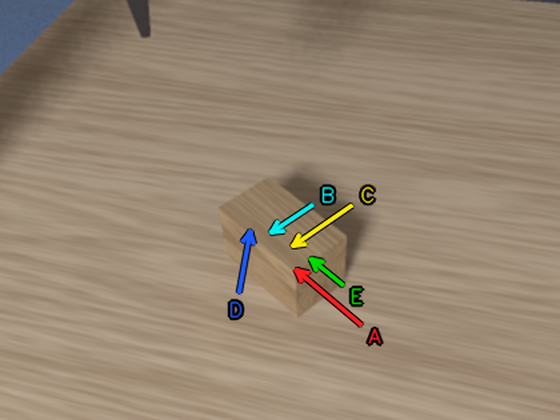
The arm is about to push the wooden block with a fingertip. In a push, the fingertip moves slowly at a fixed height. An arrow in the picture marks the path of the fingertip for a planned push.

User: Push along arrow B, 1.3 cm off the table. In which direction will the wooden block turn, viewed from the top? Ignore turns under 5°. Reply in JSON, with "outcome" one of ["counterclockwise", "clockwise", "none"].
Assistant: {"outcome": "counterclockwise"}
